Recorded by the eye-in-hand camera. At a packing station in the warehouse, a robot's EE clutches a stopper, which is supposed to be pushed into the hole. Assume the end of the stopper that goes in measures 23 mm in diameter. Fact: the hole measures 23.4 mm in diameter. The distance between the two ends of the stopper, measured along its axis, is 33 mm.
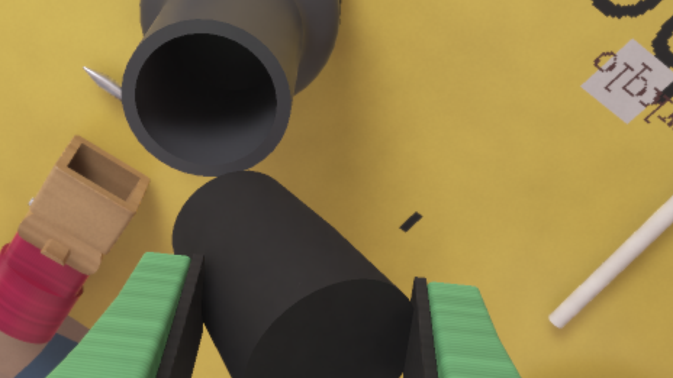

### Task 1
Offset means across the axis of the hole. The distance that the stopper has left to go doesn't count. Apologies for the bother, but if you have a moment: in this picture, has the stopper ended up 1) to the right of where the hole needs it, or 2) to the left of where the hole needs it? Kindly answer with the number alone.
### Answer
1
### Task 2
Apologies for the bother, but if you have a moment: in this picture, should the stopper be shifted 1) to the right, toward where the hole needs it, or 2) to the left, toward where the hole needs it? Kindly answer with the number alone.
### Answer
2
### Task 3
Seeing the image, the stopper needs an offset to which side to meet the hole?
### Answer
The left
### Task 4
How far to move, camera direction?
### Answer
12.9 mm toward the camera.
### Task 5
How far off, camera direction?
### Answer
12.9 mm too far from the camera.
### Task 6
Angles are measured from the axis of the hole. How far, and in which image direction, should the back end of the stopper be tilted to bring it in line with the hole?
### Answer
29.0° to the left
